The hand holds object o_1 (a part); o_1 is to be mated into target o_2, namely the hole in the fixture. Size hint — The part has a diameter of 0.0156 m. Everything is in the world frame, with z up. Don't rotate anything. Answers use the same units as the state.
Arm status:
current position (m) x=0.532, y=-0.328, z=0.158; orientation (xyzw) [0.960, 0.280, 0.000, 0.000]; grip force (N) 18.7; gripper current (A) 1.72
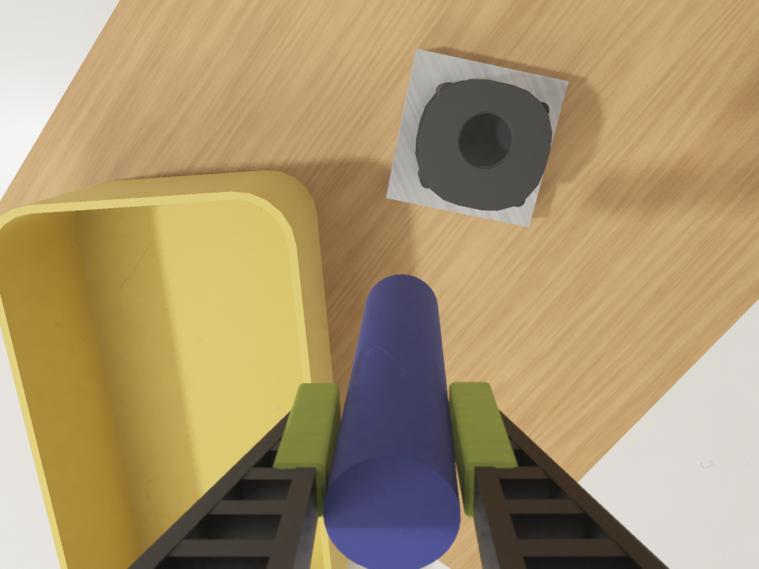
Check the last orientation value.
[0.960, 0.280, 0.000, 0.000]
